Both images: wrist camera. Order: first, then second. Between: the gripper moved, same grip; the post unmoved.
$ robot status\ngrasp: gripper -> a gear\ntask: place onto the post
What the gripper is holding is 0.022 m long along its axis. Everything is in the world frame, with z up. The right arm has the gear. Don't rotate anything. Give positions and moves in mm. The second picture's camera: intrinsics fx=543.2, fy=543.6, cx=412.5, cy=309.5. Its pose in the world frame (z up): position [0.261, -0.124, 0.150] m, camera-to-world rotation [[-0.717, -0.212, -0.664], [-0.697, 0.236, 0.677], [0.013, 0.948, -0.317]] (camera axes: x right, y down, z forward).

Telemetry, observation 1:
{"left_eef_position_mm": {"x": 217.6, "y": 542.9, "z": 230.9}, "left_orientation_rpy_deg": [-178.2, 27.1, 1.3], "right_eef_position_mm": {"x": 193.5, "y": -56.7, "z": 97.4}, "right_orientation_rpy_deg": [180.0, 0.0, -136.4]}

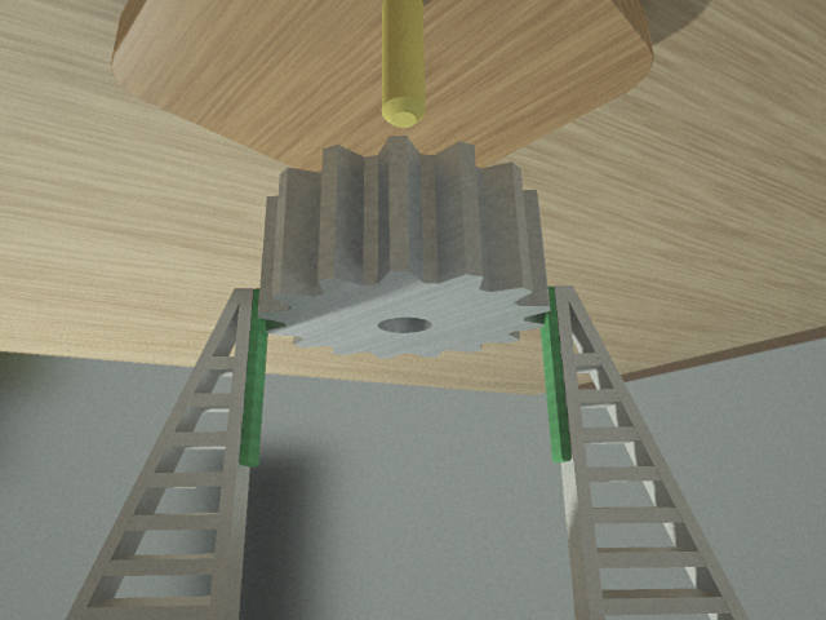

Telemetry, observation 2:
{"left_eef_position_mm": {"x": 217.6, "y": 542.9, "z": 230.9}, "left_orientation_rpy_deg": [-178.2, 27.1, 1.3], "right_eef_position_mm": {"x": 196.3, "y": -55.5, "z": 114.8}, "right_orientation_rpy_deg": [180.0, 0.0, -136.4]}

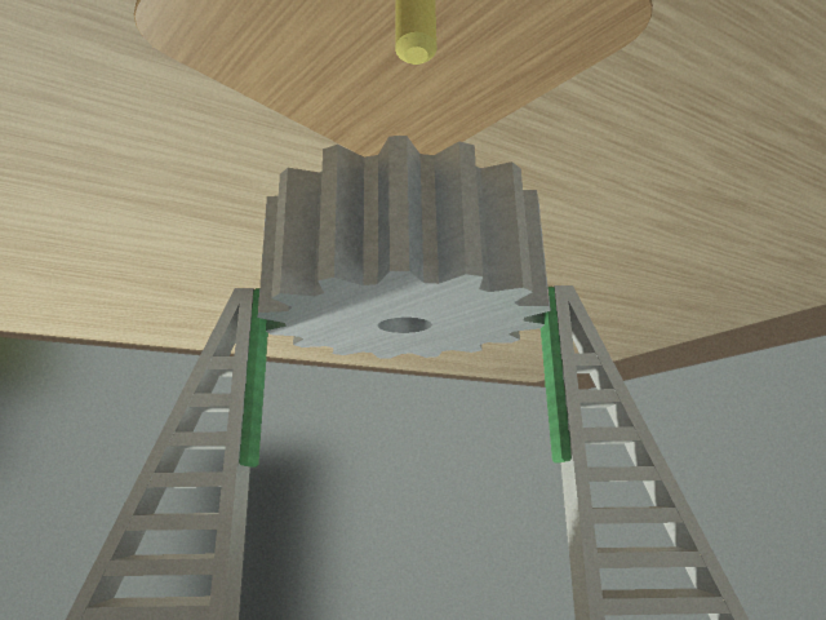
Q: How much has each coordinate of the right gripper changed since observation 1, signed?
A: {"x": 2.8, "y": 1.2, "z": 17.4}

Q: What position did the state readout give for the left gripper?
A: {"x": 217.6, "y": 542.9, "z": 230.9}

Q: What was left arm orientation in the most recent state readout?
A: [-178.2, 27.1, 1.3]

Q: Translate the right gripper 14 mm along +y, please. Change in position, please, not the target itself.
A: {"x": 0.0, "y": 14.0, "z": 0.0}
